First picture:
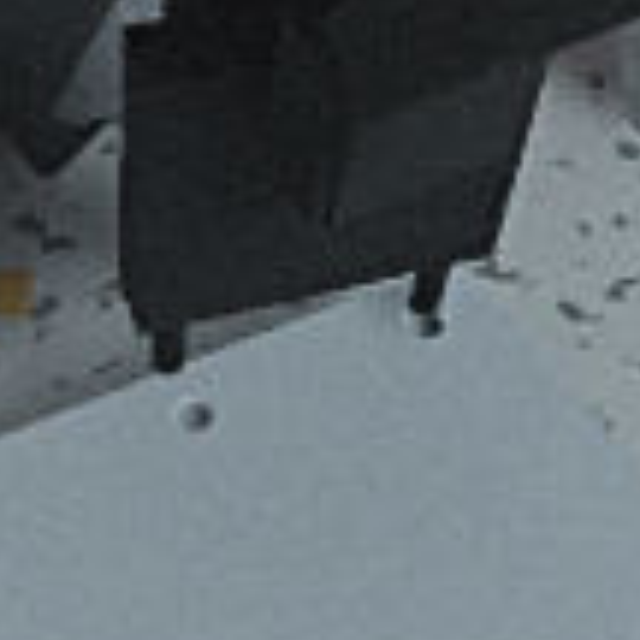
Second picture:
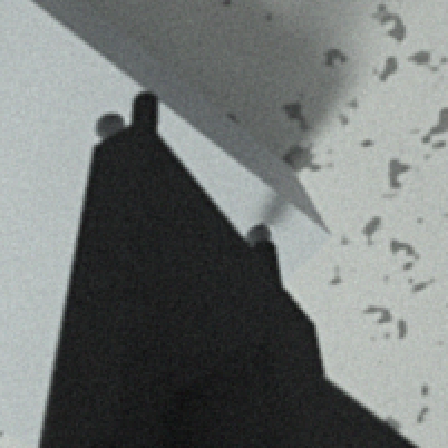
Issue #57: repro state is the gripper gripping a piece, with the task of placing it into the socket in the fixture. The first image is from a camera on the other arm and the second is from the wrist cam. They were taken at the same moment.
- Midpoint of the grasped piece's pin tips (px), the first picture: (298, 333)
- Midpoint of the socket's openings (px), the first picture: (312, 367)
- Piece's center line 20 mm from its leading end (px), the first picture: (312, 239)
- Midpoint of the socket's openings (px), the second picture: (189, 184)
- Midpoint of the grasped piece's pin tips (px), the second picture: (207, 177)
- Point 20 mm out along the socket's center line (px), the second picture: (215, 264)
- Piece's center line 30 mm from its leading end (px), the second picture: (215, 329)
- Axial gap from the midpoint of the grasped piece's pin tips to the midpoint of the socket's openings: 2.6 mm
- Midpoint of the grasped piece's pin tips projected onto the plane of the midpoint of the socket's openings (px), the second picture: (204, 168)
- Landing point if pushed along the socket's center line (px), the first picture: (296, 348)
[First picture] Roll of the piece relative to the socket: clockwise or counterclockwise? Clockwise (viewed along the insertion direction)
Clockwise
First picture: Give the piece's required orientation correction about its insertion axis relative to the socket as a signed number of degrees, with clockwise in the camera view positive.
-12°
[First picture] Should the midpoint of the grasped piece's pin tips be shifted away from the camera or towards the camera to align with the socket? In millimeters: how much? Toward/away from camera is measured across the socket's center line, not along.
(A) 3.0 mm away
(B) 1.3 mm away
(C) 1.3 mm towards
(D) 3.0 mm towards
D
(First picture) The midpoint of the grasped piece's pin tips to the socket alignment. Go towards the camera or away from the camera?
Towards
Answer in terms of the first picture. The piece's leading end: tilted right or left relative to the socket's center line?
Left
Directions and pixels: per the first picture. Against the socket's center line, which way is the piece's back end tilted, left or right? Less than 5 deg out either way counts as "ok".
ok
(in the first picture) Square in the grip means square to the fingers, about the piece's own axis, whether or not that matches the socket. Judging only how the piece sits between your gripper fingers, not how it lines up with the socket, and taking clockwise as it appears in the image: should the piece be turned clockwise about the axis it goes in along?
No
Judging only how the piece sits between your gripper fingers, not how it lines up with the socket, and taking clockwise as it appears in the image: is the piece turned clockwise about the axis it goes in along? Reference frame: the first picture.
Yes
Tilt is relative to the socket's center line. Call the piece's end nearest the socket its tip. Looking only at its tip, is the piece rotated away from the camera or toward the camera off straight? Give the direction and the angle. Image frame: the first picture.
Away from the camera, 11°
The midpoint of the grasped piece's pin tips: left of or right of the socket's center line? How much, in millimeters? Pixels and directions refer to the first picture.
Left, 2.1 mm
